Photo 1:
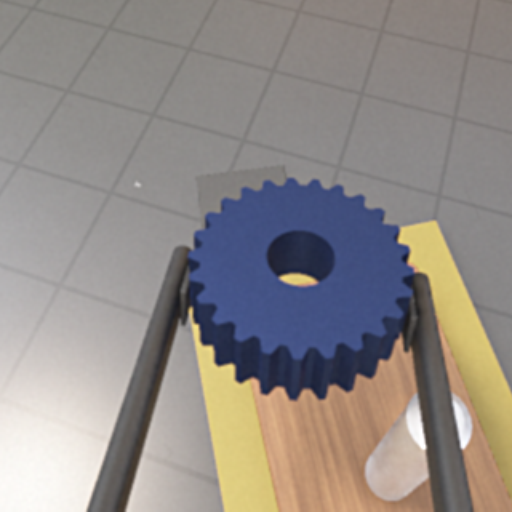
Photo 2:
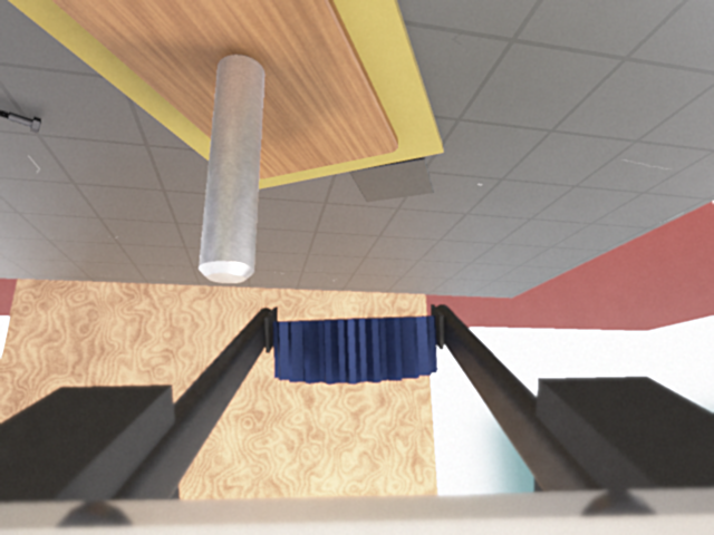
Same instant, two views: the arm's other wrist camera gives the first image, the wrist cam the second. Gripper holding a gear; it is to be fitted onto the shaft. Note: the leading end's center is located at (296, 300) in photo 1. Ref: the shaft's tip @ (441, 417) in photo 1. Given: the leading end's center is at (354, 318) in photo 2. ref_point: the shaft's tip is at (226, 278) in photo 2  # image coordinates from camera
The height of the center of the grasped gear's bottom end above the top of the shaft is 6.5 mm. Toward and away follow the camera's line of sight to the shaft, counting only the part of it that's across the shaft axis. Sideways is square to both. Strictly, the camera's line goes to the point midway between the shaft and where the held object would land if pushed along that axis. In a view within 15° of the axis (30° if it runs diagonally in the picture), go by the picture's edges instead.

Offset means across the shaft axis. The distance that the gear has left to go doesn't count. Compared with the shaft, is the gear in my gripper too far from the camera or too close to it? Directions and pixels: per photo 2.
It's too far from the camera.
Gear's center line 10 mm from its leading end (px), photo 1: (299, 270)
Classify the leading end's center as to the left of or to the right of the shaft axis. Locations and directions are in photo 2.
Right
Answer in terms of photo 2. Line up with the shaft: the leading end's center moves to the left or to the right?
Left
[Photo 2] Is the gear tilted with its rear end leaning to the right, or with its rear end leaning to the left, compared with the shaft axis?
Right
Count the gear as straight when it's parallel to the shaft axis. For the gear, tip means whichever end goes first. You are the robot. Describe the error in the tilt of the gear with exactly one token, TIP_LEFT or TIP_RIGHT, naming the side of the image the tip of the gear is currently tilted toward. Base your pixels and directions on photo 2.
TIP_LEFT
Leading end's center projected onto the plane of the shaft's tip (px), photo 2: (353, 295)
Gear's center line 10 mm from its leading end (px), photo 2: (355, 355)
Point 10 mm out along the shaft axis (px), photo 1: (453, 404)
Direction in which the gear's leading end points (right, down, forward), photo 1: [-0.02, 0.76, 0.65]
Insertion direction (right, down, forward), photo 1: [-0.01, 0.60, 0.80]
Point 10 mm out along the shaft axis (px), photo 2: (223, 319)
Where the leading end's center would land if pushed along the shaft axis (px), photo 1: (294, 312)
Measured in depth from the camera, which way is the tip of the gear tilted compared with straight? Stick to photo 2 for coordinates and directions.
Toward the camera
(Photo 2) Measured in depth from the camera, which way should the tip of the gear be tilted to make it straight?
Away from the camera
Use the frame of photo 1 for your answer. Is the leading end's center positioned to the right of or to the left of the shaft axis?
Left
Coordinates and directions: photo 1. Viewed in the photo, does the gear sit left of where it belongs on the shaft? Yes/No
Yes
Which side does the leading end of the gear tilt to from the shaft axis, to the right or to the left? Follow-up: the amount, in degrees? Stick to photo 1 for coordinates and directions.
5.7° right
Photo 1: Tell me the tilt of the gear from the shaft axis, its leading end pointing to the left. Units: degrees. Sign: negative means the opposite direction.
-5.7
